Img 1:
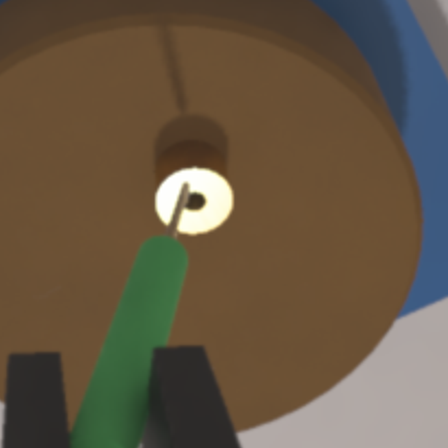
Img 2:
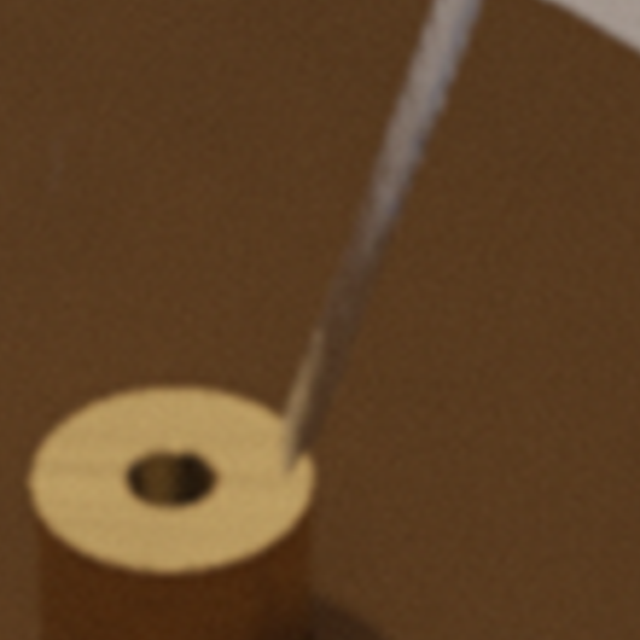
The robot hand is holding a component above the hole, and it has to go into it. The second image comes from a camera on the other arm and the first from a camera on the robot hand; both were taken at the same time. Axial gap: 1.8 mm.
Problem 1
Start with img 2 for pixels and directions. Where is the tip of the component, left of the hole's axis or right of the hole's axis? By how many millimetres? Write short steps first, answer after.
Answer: Leading end at [283, 476], hole at [172, 477]
Gap along the axis ≈ 1.8 mm
Pushed straight in, it lands at [284, 505]
Its miss has a component of 111.5 px right
Scale that way ≈ 20.92 px/mm
Offset = 111.5 / 20.92 = 5.3 mm
Final answer: 5.3 mm right
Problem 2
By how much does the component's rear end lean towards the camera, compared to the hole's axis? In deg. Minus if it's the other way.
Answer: 0
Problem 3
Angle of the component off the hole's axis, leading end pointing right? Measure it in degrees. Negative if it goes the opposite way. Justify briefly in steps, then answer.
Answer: Leading end at [283, 476]
20 mm back along its center line: [403, 149]
If it were straight, that would be at [279, 138]
The difference has a component of 123.8 px right
At about 22.07 px/mm, that's 123.8 / 22.07 = 5.6 mm
Its rear end leans asin(5.6 / 20) = 16° that way, so its leading end points left
Final answer: -16
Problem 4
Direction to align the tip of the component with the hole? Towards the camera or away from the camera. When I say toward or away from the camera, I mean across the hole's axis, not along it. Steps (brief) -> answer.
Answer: Img 2: leading end at [283, 476], hole at [172, 477]
Img 1: leading end at [187, 180], hole at [194, 201]
Let g be the gap along the axis, d the offset away from img 2's camera, and s the offset to the right in img 2
s ≈ 5.3 mm
In img 2 it looks -0.1 mm out along the axis: 0.76 g + 0.65 d - 0.01 s = -0.1
In img 1 it looks -0.7 mm across the axis (right is positive): -0.87 d - 0.49 s = -0.7
Solving: g = 1.8 mm, d = -2.2 mm
Final answer: away
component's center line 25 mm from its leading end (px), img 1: [170, 233]
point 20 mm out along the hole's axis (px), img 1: [202, 268]
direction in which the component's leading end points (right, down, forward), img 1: [0.19, -0.28, 0.94]
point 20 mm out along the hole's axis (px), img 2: [162, 143]
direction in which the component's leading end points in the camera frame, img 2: [-0.26, 0.71, 0.65]
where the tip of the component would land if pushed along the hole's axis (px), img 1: [187, 175]
